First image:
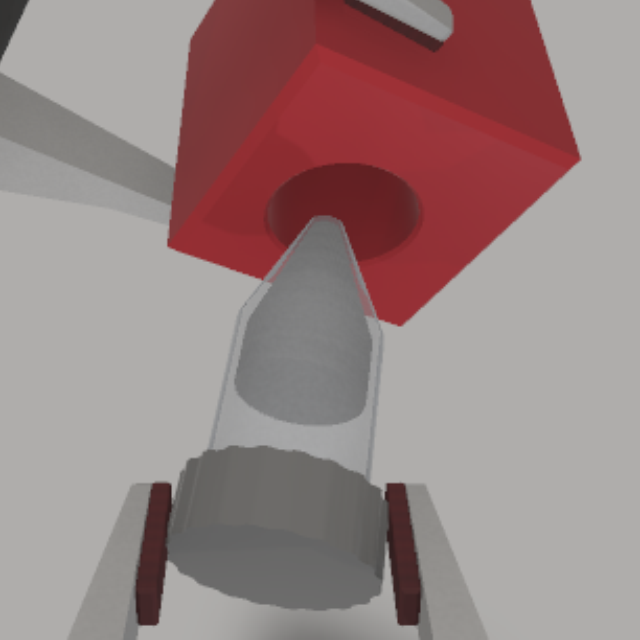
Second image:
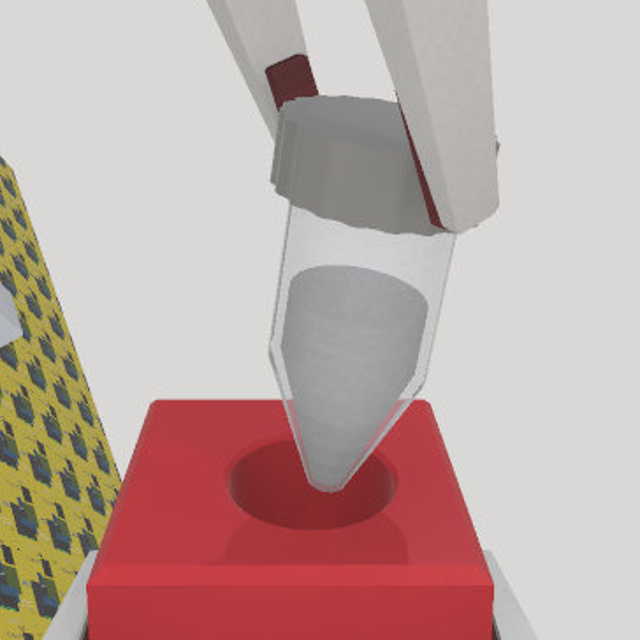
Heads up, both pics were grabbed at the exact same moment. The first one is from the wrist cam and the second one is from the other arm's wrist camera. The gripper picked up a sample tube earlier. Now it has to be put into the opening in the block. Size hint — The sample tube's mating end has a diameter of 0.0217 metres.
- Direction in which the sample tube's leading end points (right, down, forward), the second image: [-0.13, 0.94, 0.31]

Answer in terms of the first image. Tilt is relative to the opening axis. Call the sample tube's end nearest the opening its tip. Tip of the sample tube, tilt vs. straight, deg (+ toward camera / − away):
3°
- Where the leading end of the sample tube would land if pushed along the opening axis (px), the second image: (326,483)
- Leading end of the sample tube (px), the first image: (326,225)

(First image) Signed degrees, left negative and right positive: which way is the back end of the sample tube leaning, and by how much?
-9°

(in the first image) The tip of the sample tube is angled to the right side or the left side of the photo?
It is angled to the right side.
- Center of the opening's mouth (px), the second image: (311,475)
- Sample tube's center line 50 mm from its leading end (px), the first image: (275,546)
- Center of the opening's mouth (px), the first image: (343,218)
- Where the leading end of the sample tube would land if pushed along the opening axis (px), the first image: (326,222)
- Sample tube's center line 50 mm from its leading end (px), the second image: (385,144)
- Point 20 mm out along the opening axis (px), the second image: (311,346)

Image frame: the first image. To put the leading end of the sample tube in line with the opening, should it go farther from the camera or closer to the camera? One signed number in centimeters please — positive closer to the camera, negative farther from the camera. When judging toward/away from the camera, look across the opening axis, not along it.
0.07

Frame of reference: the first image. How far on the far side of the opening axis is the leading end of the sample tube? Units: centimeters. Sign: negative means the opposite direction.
0.07
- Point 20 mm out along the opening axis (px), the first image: (350,324)
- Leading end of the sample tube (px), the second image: (326,479)
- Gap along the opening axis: 0.06 cm

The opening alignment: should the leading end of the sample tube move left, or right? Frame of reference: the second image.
Left

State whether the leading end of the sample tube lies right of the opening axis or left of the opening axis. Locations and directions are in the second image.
Right

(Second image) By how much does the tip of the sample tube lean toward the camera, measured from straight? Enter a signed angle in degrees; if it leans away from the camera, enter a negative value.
-6°

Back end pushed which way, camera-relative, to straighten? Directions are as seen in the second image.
Away from the camera.
